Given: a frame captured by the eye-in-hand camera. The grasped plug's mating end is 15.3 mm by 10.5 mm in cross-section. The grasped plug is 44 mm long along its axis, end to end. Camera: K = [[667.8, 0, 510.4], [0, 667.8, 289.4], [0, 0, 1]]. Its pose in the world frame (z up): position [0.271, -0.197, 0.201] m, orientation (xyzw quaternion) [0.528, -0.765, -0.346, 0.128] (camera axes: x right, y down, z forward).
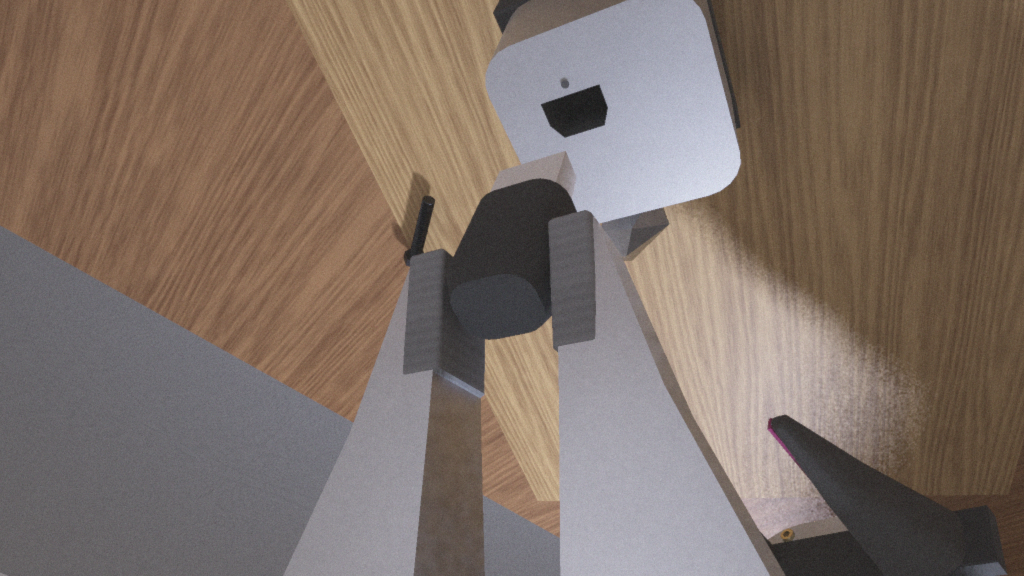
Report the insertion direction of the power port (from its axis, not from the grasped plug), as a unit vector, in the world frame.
[0.00, 0.00, -1.00]
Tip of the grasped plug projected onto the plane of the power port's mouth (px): (559, 109)

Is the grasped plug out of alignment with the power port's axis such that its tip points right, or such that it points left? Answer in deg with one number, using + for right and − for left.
2.6

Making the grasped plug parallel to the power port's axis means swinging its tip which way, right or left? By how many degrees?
2.6° left

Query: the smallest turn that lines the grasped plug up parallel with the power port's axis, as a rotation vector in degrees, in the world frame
[0, -5, 0]

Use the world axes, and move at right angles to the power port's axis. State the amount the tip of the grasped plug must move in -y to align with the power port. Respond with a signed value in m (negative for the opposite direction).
0.0039

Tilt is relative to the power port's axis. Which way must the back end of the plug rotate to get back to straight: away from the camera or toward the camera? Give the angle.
Away from the camera, 4.0°
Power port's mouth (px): (577, 113)
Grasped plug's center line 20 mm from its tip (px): (524, 231)
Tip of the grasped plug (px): (541, 181)
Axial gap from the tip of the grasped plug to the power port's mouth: 0.0329 m
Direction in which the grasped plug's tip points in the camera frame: [0.20, -0.60, 0.77]

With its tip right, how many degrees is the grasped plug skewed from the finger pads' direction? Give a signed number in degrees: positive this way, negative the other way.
0.0
